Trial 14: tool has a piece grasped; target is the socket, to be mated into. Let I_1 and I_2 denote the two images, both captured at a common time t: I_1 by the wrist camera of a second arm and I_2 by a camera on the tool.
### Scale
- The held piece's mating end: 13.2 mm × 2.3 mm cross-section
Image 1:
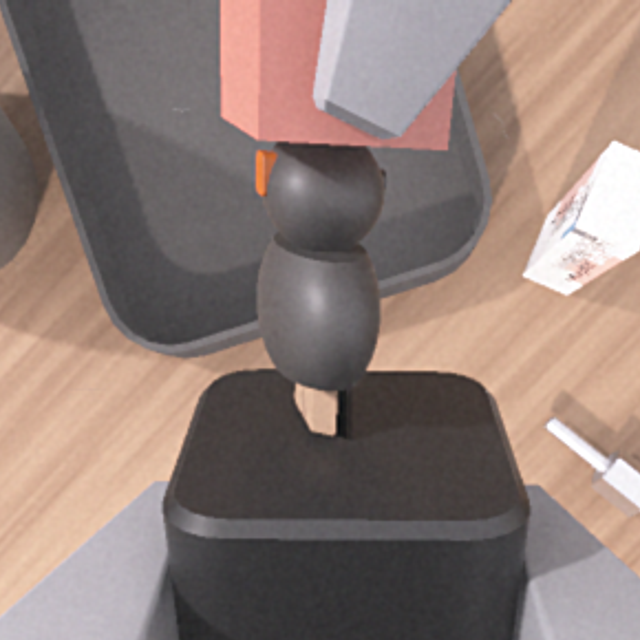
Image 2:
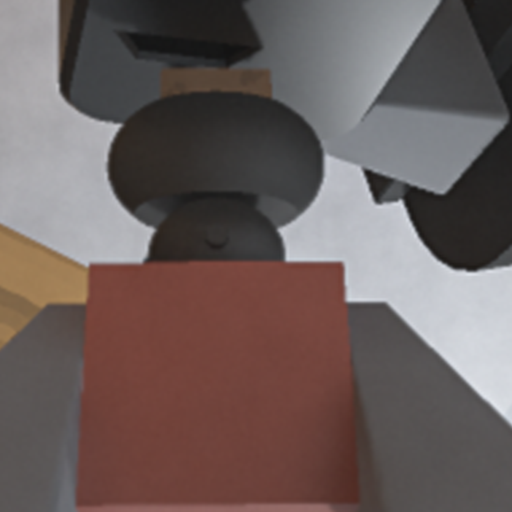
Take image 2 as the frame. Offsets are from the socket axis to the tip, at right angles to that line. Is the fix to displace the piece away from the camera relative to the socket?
No
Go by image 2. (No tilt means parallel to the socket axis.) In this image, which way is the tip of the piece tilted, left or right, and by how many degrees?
Right, 3 degrees
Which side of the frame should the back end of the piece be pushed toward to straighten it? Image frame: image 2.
Right
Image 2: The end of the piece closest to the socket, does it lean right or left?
It leans right.
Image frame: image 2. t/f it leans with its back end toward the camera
true
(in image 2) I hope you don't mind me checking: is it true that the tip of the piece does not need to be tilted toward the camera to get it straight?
No
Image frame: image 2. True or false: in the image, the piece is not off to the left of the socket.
True
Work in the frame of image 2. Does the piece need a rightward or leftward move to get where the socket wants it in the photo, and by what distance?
Leftward, 3.4 mm
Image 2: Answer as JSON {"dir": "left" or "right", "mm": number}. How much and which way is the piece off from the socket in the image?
{"dir": "right", "mm": 3.4}
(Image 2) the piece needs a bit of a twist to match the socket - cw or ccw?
cw
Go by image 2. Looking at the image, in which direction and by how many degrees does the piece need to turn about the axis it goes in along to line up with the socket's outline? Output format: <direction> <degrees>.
clockwise 14
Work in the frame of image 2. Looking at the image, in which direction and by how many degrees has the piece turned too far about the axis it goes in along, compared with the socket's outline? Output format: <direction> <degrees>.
counterclockwise 14
